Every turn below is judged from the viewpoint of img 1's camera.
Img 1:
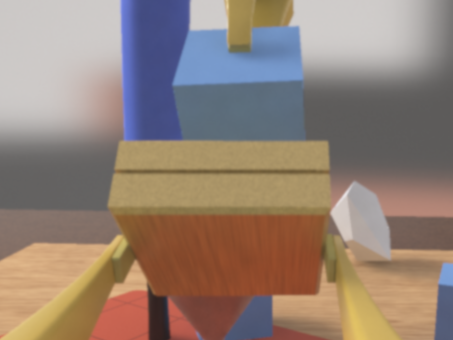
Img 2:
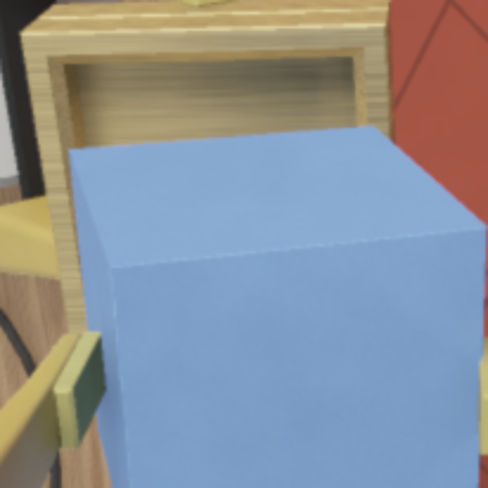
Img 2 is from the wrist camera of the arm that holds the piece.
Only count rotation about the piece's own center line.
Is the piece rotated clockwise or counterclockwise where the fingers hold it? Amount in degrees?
0°
